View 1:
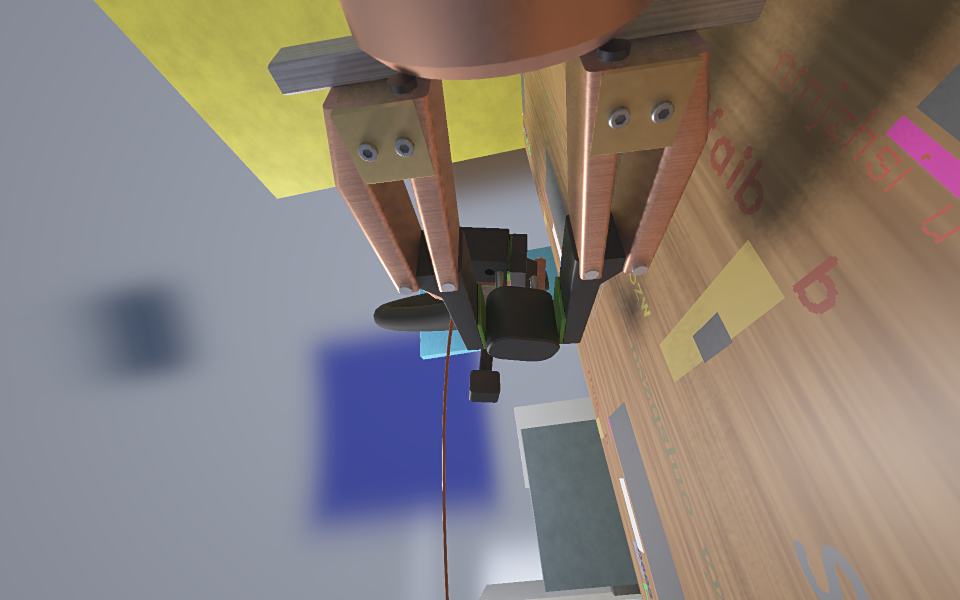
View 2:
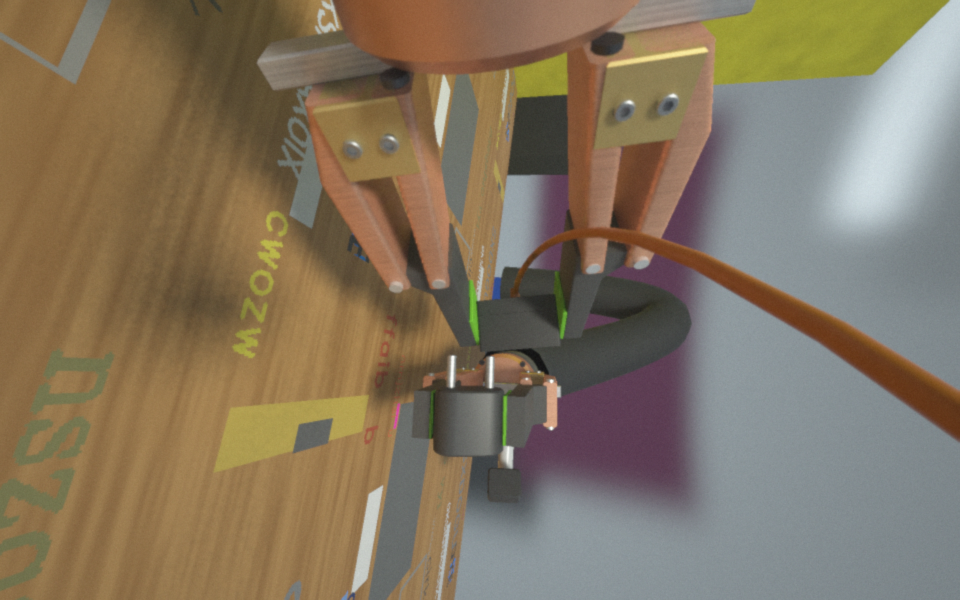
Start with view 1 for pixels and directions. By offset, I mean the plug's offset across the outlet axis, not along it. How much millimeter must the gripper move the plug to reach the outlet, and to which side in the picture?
24 mm to the left
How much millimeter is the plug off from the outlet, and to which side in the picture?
24 mm to the right
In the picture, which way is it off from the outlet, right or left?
right
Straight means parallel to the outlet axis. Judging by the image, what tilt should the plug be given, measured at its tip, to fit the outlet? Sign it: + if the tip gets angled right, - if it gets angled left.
6.3°
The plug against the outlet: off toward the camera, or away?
toward the camera
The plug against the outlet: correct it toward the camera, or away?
away
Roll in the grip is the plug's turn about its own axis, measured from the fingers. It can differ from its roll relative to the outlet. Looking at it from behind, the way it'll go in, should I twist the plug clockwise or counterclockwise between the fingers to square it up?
counterclockwise
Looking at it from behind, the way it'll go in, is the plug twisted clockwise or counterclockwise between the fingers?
clockwise
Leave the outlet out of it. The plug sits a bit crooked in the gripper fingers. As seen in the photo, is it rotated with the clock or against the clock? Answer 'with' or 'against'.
with
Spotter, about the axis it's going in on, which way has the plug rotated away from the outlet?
Clockwise
